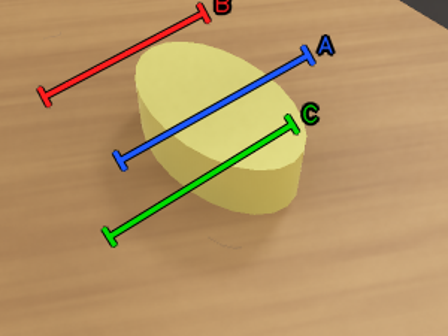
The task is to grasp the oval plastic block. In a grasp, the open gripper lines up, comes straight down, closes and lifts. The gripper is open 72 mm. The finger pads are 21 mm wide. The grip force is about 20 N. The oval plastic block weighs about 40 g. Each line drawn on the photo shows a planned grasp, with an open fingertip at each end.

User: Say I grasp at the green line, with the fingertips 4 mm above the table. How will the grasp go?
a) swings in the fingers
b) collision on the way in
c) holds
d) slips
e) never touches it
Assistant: c
